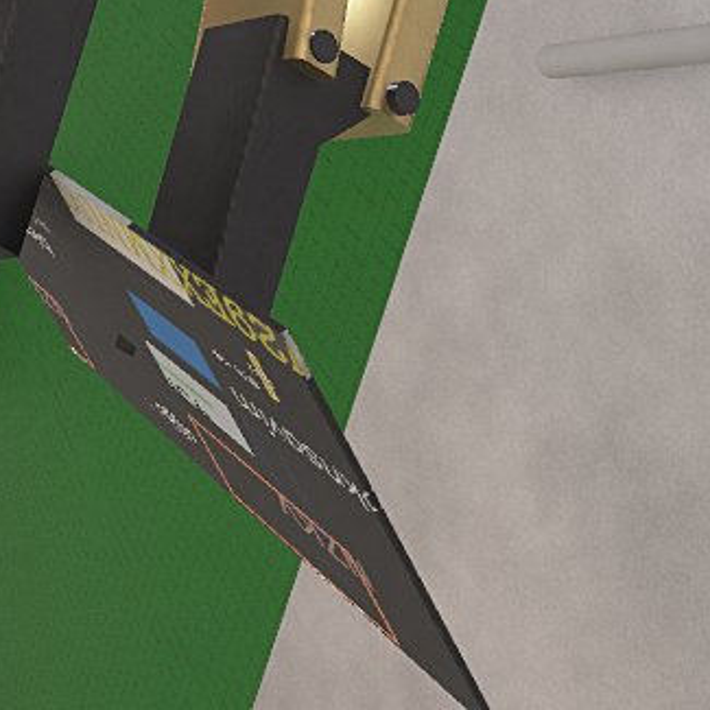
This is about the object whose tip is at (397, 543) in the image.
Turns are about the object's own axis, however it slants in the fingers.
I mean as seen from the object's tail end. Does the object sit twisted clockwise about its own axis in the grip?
no
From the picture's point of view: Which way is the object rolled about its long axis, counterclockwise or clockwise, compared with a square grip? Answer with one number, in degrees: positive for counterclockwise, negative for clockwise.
-27
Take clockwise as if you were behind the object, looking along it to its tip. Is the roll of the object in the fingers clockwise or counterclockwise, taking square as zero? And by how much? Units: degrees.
counterclockwise, 27 degrees
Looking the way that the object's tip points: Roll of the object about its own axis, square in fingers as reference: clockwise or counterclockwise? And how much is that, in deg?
counterclockwise, 27 degrees
